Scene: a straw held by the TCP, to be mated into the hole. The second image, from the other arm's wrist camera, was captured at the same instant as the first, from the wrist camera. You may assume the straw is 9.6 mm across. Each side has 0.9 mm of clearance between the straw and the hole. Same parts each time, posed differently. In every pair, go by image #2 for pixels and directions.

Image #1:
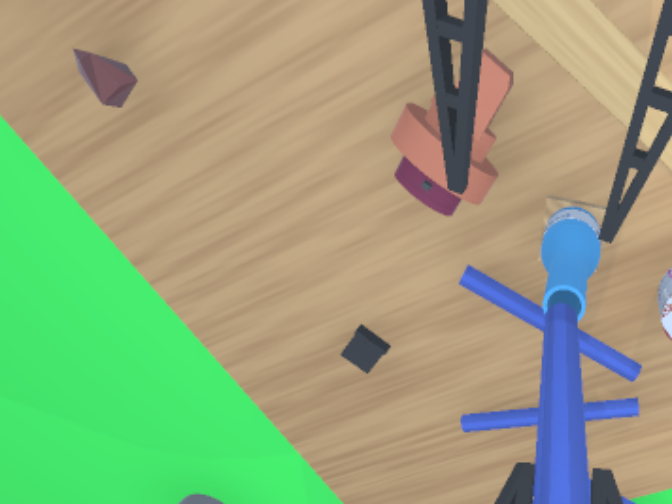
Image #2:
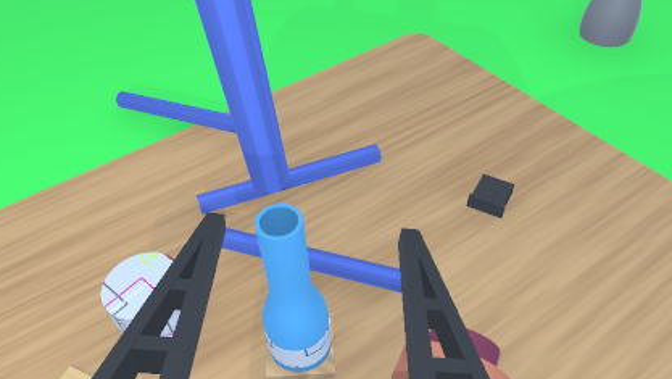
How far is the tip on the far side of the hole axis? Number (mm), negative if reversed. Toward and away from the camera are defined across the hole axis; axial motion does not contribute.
-6
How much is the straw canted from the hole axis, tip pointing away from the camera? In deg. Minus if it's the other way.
+5

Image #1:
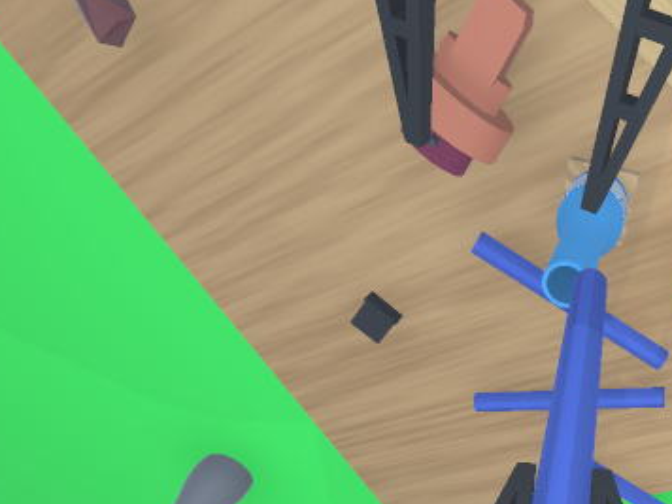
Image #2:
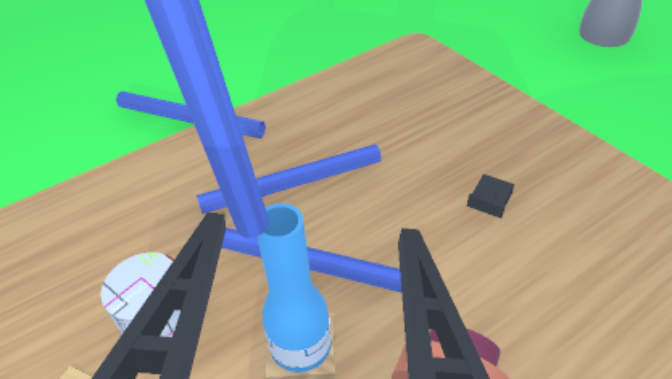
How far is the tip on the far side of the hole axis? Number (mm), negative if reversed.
-2
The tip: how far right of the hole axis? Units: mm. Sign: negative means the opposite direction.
-7
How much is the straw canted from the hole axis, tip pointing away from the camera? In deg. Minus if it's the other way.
+1

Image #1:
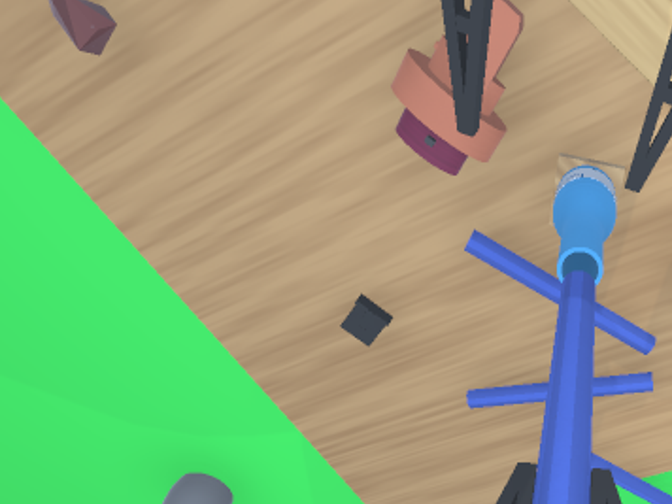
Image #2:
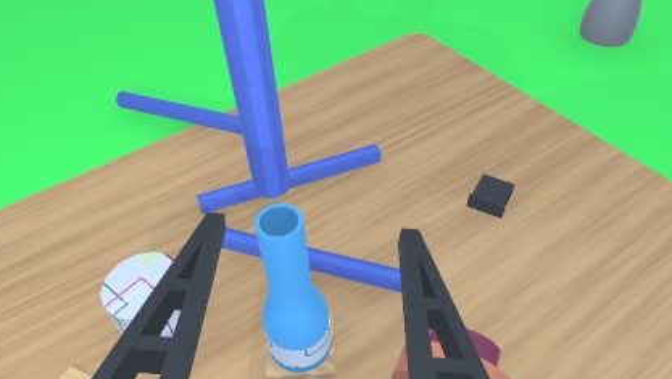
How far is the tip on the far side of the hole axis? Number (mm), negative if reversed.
-2
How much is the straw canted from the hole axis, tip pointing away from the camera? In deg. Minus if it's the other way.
0

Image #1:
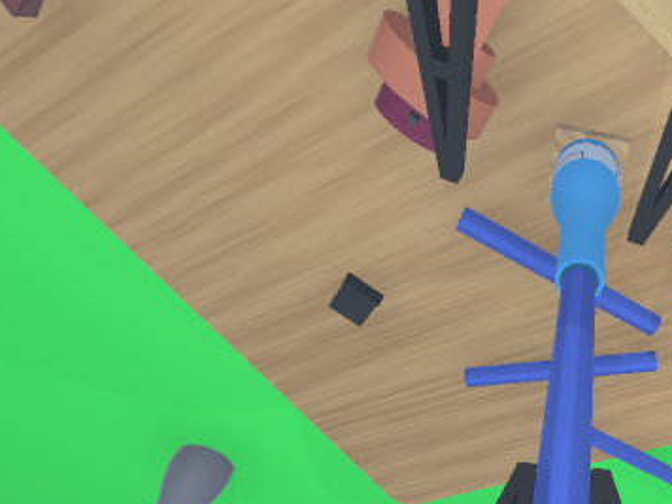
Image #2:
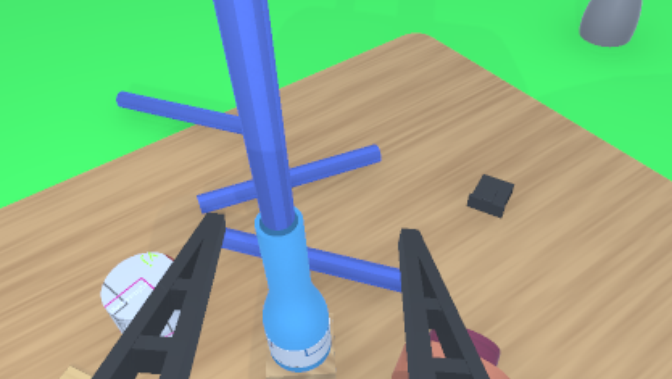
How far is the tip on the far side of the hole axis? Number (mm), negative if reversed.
0
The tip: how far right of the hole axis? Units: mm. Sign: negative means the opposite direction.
0
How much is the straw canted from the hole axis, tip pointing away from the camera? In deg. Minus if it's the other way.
+8

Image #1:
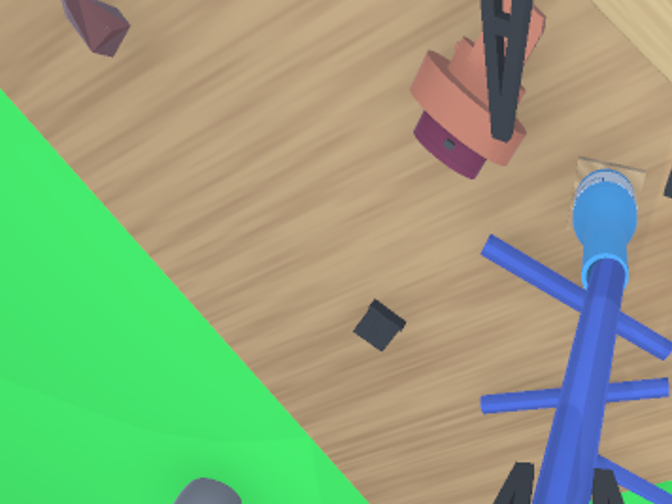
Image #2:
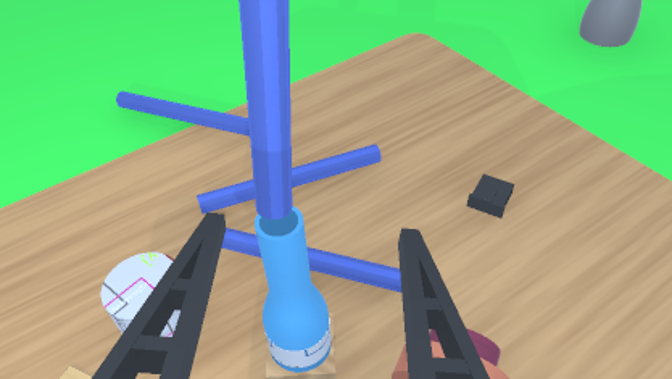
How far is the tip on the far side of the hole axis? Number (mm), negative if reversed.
-6
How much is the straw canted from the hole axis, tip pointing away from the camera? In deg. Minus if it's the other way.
-2

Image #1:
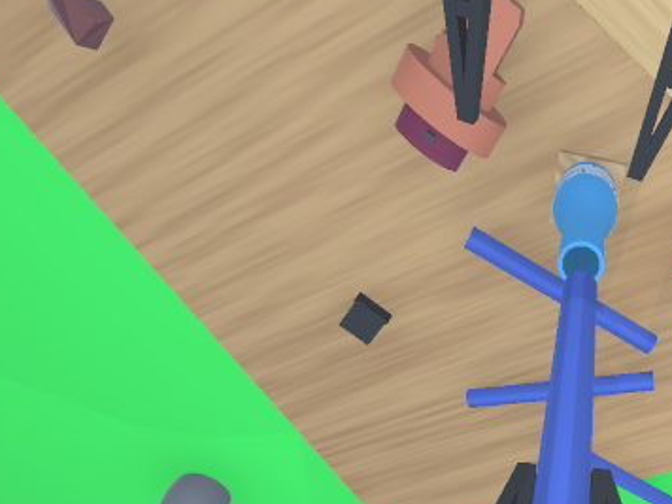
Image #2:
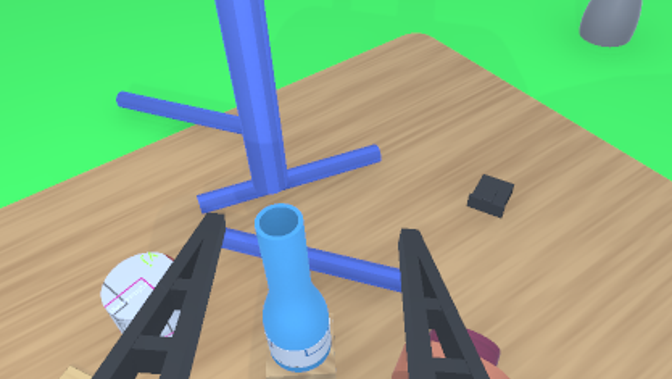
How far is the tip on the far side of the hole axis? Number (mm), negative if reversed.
0
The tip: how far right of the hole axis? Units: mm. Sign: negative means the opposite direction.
0
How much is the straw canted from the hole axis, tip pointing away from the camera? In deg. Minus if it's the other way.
0
